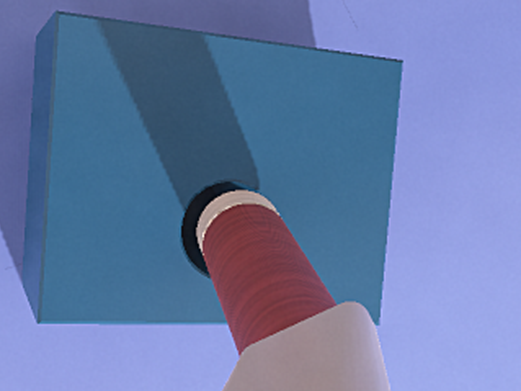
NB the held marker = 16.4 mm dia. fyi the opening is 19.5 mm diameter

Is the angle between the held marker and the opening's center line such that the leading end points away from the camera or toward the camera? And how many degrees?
away, 1 degree
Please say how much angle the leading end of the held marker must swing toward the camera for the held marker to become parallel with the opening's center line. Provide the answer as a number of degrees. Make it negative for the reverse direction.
1
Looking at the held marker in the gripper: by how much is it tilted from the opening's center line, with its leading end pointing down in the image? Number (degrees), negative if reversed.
-16
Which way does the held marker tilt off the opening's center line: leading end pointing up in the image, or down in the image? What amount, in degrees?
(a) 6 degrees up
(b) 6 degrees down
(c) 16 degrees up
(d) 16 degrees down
c
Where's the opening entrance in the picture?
[230, 230]
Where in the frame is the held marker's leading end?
[238, 228]
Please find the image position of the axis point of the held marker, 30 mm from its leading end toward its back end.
[270, 293]
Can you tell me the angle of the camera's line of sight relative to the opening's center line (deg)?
17 degrees
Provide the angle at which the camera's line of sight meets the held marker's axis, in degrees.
23 degrees
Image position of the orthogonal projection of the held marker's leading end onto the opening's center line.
[237, 233]
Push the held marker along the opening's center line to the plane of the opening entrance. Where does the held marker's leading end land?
[231, 226]
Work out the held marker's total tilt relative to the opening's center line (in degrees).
16 degrees
